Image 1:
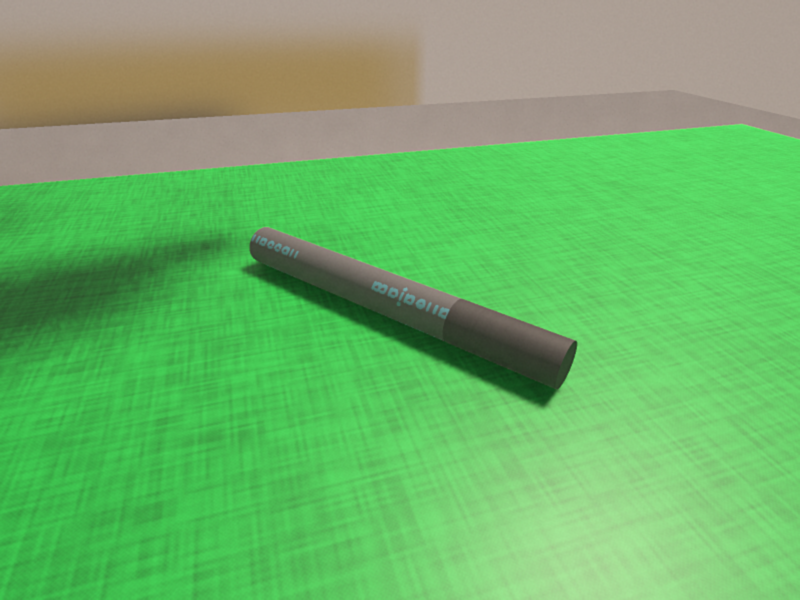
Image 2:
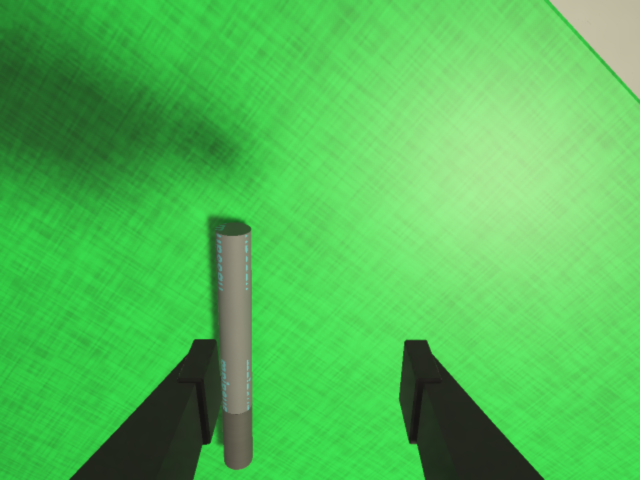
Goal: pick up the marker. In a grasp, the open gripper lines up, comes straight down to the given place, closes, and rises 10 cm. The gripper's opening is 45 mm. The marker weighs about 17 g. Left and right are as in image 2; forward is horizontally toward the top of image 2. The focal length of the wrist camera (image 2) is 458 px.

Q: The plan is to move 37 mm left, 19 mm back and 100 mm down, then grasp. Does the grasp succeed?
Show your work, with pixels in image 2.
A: Open fingertips: (186, 260) and (283, 260)
Their height above the table: 5 mm
Way in: clear.
The fingers overlap it by 11 mm from their tips.
Width at the pads: 16 mm
Once gripped, the pads press on it head-on.
Weight: about 17 g
Center of mass: (236, 357), 53 mm horizontally from the middle of where it's gripped
The pads can hold that.
Answer: Yes.

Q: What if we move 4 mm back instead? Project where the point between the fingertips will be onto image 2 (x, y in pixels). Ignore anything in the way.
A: (310, 381)

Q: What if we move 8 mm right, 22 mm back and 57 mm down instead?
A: (335, 316)

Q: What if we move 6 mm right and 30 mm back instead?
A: (335, 458)
